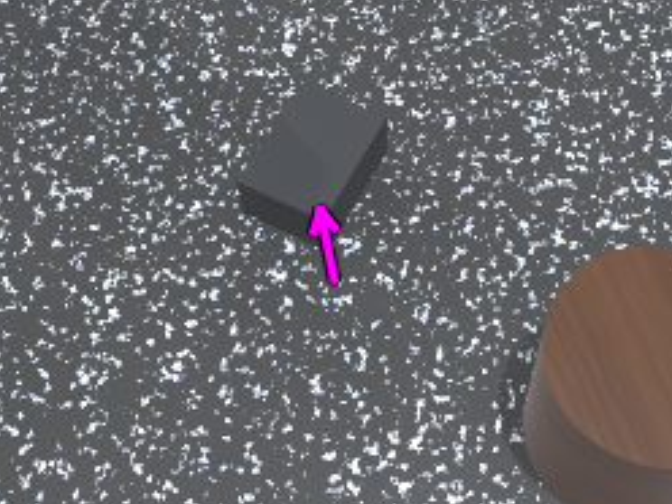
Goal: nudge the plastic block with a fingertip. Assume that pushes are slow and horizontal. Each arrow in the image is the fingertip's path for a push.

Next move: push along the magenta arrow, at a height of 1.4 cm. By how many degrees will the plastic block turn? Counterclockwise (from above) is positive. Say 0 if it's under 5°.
0
